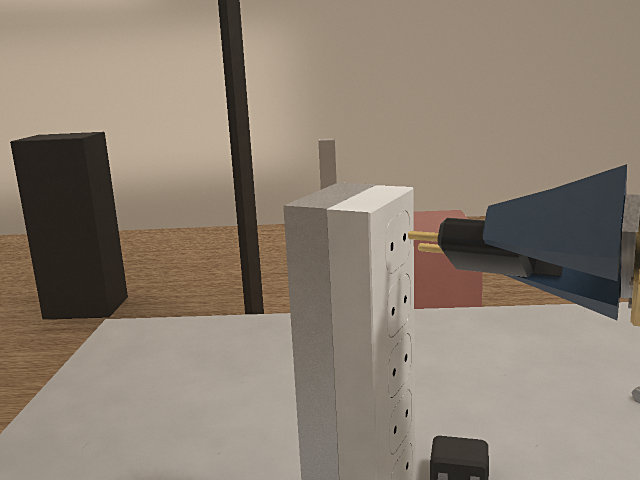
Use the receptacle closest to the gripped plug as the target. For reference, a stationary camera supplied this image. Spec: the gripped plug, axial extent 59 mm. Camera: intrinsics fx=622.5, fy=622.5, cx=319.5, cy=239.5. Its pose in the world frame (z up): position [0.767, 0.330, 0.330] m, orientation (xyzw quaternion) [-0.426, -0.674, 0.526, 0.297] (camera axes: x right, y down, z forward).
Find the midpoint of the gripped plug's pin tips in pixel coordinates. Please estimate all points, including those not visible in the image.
(414, 241)
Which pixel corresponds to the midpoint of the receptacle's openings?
(398, 241)
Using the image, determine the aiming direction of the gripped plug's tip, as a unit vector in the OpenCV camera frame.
[-0.89, -0.08, 0.46]
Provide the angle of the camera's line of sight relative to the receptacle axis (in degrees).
70.0
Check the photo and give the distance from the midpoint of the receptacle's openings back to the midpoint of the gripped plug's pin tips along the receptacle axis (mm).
10
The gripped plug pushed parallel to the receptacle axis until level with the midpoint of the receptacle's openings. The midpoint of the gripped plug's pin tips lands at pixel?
(396, 239)
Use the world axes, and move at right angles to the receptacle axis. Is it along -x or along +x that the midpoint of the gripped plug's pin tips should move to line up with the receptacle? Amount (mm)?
4 mm -x
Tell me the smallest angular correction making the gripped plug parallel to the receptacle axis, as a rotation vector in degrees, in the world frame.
[0, 0, 0]
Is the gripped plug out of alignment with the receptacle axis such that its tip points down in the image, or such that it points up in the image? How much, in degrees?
0.0°
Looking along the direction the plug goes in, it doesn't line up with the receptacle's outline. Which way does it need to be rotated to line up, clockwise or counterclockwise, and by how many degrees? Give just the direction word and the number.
counterclockwise 34.7
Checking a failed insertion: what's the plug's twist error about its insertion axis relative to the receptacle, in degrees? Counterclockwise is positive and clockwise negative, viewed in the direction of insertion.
-34.7°
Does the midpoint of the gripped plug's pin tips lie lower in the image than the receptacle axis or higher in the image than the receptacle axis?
Higher
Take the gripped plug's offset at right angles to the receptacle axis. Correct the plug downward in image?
Yes
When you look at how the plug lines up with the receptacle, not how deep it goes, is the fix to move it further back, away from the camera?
Yes
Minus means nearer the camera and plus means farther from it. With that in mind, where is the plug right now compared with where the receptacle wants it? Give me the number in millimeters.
-4 mm
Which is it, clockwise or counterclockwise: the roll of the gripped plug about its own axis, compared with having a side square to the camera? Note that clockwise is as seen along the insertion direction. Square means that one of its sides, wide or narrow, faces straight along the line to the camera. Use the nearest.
Clockwise
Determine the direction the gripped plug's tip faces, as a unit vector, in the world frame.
[0.00, -1.00, 0.00]
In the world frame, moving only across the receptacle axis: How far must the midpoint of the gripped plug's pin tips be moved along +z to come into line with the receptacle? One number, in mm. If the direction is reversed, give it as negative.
-2
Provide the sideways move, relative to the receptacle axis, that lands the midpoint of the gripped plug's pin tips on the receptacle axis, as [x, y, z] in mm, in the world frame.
[-3.5, 0.0, -2.3]
